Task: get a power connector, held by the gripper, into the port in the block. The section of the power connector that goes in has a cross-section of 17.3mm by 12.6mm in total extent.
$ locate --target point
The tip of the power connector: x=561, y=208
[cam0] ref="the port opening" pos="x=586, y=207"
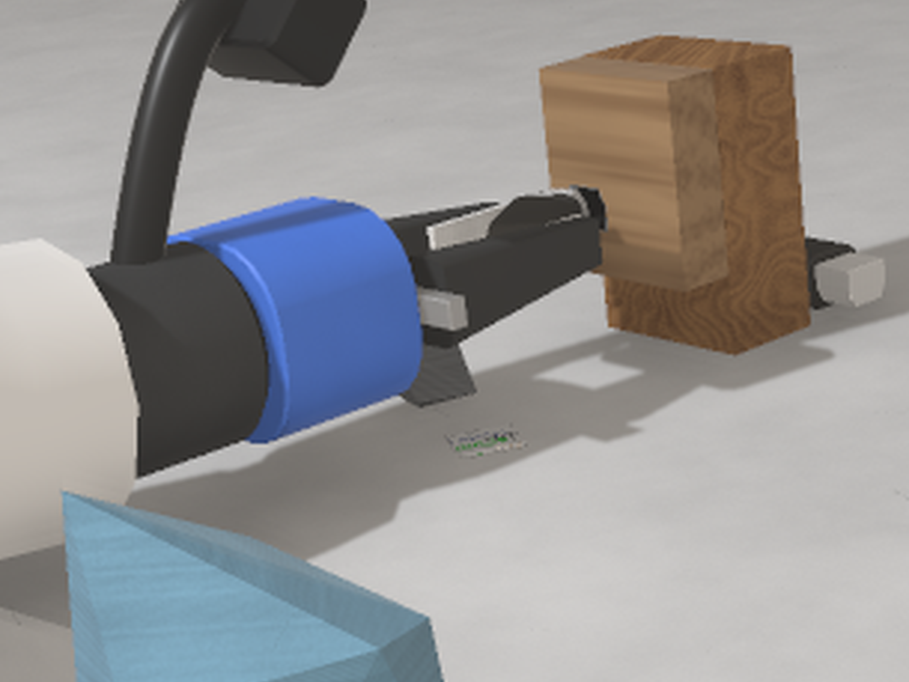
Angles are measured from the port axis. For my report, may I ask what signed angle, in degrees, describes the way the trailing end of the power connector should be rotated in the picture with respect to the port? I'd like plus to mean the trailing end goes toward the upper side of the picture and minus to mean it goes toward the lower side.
+12°
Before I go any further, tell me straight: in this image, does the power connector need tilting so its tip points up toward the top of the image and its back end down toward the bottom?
No
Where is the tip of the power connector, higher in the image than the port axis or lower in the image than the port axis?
higher
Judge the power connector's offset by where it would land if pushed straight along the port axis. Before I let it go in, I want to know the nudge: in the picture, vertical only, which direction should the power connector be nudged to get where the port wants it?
Down
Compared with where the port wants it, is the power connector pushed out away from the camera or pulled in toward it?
Pushed out
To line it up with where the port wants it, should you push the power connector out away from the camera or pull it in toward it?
Pull in
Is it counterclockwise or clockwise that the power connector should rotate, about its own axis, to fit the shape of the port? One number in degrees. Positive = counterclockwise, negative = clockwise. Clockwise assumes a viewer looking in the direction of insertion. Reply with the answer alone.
-1
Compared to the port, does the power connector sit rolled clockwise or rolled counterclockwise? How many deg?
counterclockwise, 1°
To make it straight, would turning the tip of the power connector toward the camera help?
Yes
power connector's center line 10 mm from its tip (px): x=551, y=218
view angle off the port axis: 50°
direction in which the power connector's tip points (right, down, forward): [0.31, -0.34, 0.89]
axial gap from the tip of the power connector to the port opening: 5 mm
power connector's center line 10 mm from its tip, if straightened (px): x=537, y=216
